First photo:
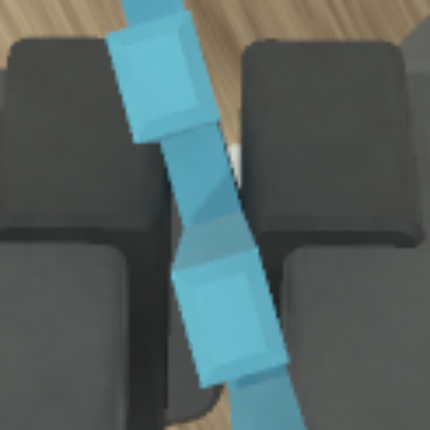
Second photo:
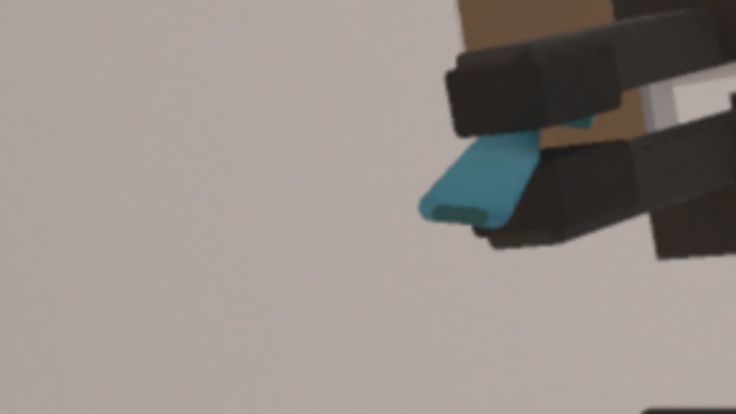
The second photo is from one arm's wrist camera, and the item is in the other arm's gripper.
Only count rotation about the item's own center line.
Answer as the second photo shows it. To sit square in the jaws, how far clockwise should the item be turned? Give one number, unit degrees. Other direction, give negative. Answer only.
-16.5
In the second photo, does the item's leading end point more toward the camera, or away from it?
toward
